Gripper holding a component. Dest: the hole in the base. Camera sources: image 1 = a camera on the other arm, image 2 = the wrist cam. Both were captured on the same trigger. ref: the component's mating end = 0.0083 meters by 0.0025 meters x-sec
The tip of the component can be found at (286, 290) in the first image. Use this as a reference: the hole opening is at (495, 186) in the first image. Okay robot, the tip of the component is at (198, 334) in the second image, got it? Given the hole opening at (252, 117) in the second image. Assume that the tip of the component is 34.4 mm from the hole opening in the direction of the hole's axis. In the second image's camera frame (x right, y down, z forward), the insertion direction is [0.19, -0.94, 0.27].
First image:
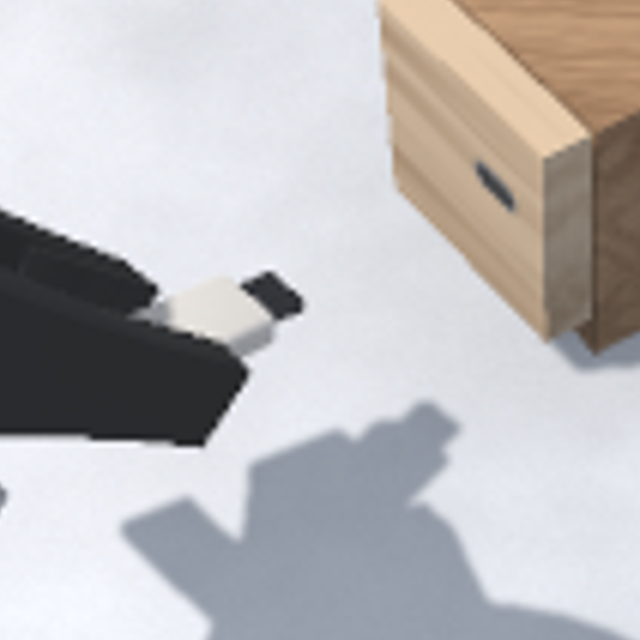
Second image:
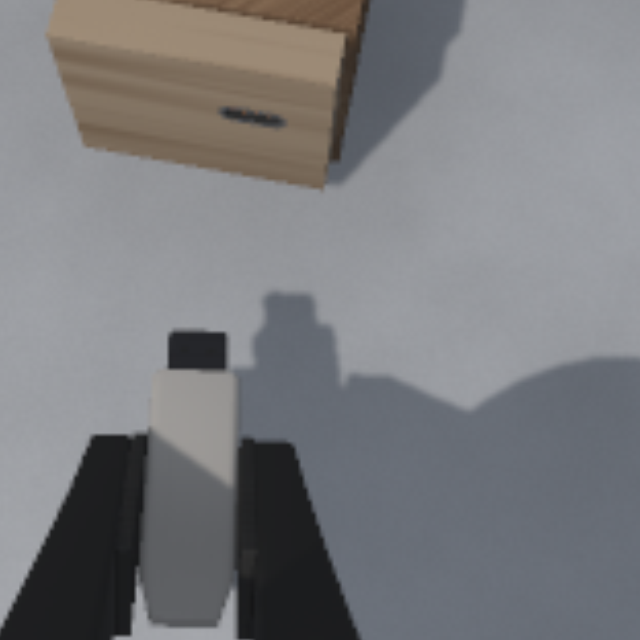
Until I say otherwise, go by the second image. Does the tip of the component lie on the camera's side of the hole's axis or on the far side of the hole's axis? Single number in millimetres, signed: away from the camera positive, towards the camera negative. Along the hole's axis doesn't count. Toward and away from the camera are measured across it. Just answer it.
0.8

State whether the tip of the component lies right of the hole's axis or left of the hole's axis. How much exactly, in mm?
Left, 0.8 mm

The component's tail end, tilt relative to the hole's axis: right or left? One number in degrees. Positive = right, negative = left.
8

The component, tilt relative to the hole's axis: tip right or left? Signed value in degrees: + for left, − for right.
8

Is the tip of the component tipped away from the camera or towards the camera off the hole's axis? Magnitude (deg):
Away, 14°

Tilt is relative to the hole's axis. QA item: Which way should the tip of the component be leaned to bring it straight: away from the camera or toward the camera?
The tip should be leaned 14° toward the camera.

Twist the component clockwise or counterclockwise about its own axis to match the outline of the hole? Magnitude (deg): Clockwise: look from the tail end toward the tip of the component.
Unclear from this view: somewhere between 14° clockwise and 19° counterclockwise. I'd look again from closer, or from another side.

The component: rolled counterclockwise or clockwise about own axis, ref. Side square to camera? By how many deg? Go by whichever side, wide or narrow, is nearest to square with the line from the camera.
Unclear from this view: somewhere between 14° clockwise and 19° counterclockwise. A closer look or another angle would help.
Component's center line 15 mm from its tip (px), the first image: (202, 329)
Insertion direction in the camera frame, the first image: [0.82, -0.49, 0.28]
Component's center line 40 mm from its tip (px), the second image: (184, 612)
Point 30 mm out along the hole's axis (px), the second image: (211, 305)
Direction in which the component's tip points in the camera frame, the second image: [0.01, -0.87, 0.49]
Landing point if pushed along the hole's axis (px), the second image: (246, 118)
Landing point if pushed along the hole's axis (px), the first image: (491, 186)
